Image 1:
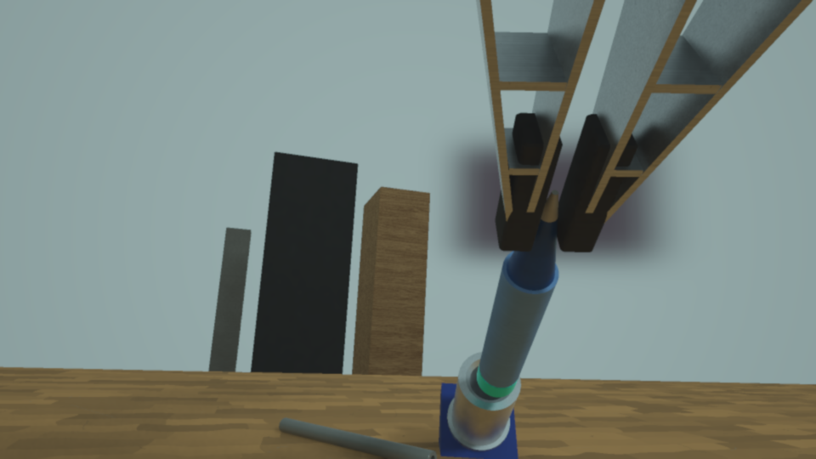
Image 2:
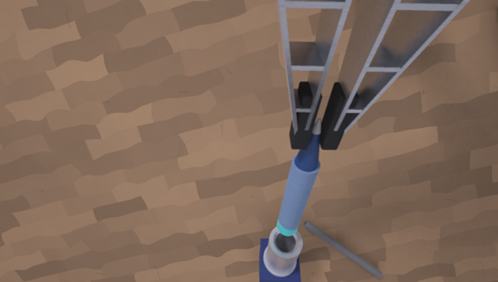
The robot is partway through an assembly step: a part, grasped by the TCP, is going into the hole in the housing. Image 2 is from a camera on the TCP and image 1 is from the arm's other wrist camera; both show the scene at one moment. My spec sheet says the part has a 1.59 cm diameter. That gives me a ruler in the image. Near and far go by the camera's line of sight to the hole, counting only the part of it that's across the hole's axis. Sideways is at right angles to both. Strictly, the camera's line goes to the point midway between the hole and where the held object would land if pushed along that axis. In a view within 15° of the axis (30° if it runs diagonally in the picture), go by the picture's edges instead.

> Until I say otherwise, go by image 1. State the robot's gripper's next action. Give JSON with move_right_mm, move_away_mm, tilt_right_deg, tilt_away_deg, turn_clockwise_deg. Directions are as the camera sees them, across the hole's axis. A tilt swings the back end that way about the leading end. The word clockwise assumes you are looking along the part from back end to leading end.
{"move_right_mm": -2.5, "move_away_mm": 5.4, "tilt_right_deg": 0, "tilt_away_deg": 3, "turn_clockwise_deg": 0}
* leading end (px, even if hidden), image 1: (496, 379)
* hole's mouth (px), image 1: (489, 379)
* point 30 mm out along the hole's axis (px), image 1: (499, 345)
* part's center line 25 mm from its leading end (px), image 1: (504, 351)
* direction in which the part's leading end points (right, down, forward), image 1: [0.00, 0.63, 0.77]
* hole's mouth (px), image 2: (285, 240)
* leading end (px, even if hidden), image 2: (286, 226)
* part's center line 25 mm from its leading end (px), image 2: (291, 210)
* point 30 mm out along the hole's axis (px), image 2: (291, 224)
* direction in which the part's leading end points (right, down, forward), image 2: [-0.03, 0.72, 0.69]
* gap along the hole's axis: 13 mm
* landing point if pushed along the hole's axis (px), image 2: (284, 233)
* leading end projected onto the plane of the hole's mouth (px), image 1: (491, 392)
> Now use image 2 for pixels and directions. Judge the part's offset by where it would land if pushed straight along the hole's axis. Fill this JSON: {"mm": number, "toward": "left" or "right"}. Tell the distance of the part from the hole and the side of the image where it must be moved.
{"mm": 3, "toward": "right"}
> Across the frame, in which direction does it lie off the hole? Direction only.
left
